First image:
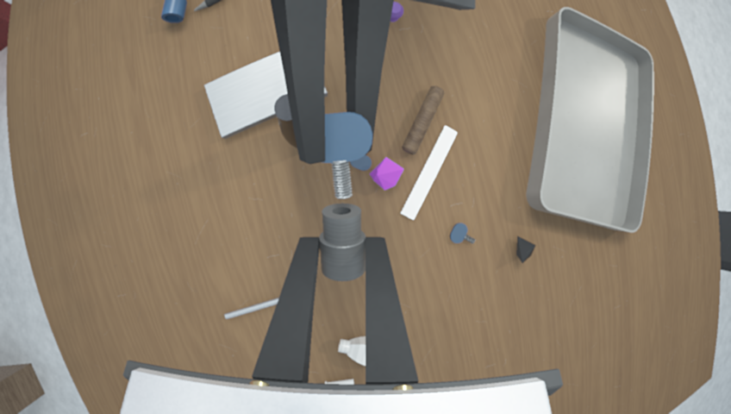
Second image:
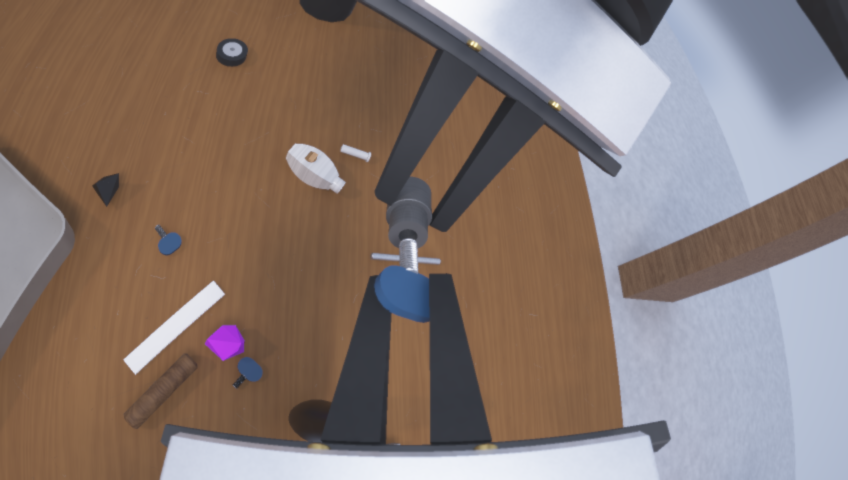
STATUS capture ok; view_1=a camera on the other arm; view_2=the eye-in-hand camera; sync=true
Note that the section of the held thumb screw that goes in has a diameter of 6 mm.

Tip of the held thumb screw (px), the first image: [343, 196]
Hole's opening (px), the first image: [341, 210]
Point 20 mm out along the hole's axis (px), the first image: [340, 154]
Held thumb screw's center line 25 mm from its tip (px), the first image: [336, 121]
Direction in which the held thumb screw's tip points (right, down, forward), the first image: [0.08, 0.93, 0.35]
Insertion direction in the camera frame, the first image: [0.00, 0.92, 0.39]
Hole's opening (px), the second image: [408, 236]
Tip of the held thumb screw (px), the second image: [408, 244]
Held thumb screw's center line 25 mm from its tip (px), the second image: [409, 308]
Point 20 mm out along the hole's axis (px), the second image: [406, 280]
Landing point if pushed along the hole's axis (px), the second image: [408, 231]
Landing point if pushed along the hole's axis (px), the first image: [344, 212]
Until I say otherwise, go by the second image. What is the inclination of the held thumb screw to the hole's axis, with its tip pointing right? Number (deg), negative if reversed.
-3
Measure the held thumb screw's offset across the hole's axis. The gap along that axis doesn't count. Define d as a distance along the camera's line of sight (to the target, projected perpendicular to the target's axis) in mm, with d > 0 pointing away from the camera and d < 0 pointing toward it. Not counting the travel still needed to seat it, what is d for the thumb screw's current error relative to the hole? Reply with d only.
-2.1
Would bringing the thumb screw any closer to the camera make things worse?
Yes
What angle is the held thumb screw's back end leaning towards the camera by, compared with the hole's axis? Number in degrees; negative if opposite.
-4
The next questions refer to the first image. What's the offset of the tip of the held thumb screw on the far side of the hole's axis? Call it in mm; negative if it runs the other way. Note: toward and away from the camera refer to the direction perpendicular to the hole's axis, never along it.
-1.9
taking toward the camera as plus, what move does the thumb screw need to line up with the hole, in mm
-1.9 mm
